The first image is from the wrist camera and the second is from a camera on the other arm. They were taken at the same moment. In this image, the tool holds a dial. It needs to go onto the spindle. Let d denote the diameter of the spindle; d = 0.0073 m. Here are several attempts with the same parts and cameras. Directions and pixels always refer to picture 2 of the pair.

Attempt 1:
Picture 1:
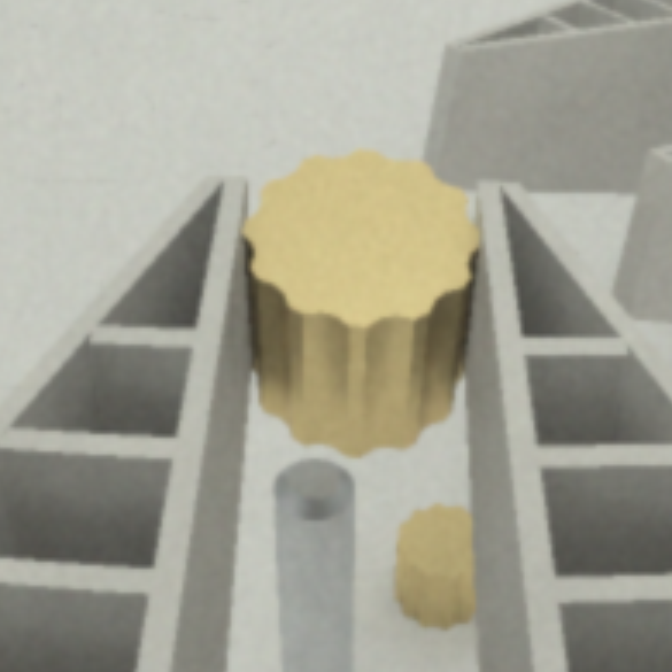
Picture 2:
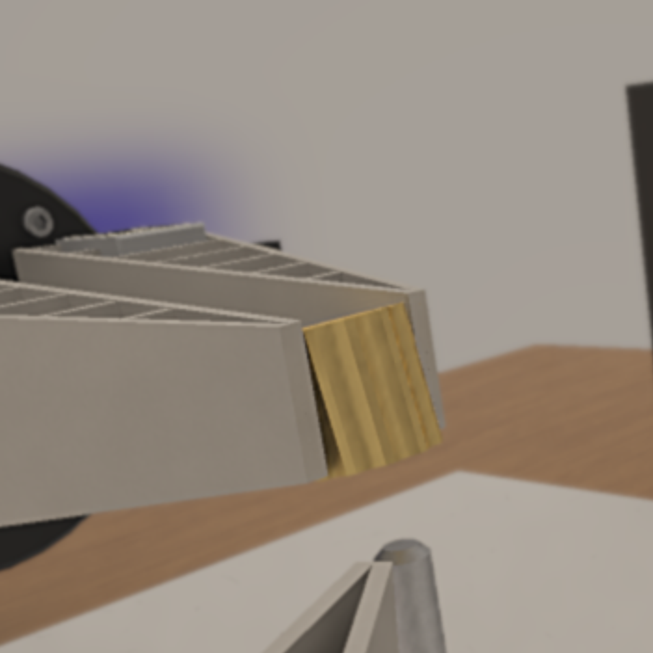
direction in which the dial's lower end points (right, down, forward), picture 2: [0.25, 0.95, 0.16]
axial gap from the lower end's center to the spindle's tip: 12.4 mm

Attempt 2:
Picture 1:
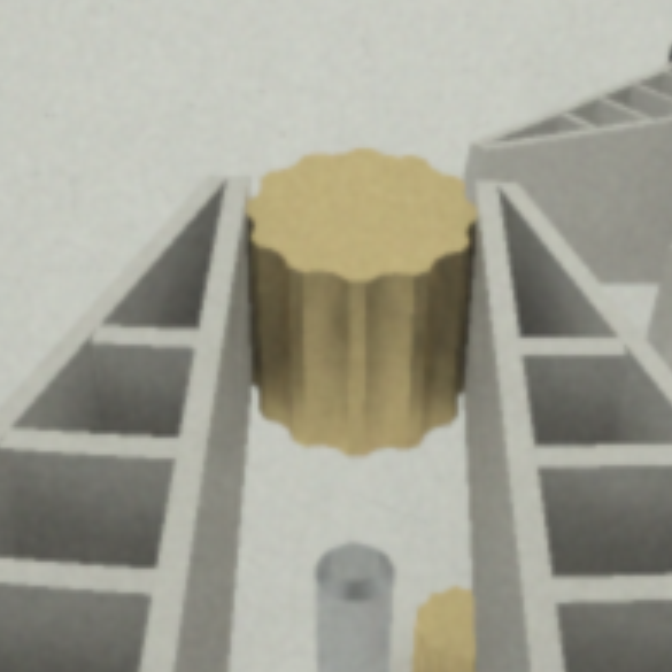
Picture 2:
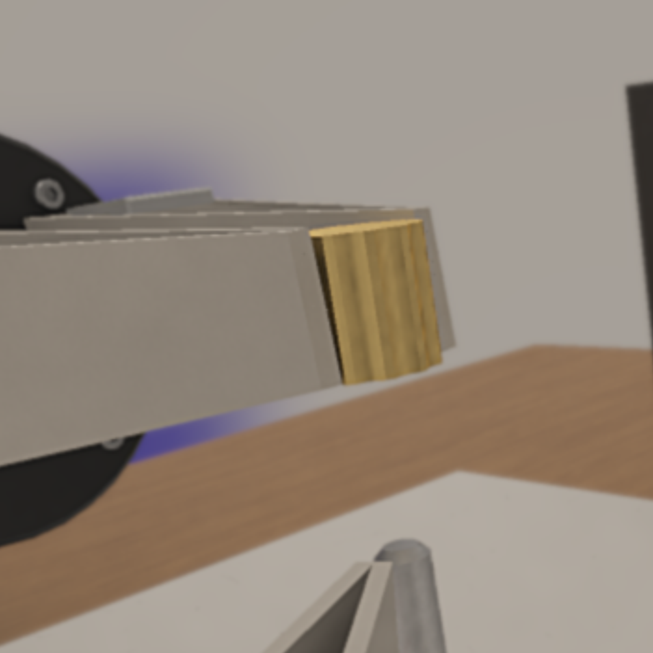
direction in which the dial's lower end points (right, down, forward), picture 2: [0.11, 0.96, 0.24]
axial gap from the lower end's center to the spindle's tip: 22.4 mm
